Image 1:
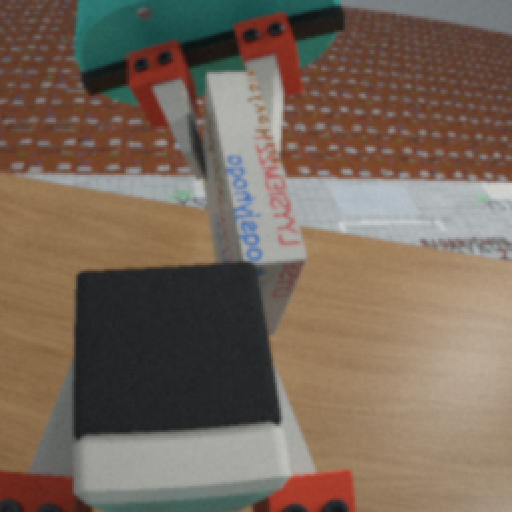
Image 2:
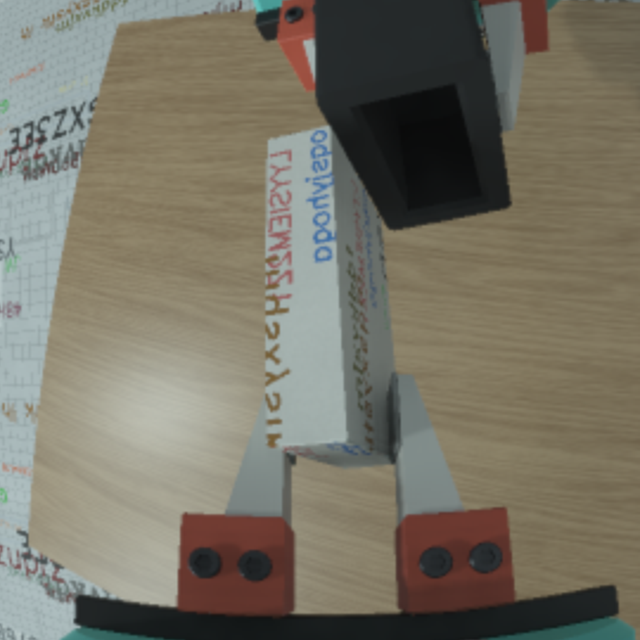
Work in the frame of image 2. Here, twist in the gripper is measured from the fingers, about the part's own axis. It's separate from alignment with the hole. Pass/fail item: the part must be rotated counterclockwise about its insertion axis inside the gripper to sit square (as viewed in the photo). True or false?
False
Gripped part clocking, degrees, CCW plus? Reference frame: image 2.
+17°
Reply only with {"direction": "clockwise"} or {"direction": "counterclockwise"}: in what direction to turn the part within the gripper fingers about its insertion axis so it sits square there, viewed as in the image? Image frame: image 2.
{"direction": "clockwise"}
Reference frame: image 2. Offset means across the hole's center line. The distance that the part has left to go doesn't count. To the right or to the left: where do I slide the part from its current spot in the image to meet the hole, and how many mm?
To the right, 23 mm
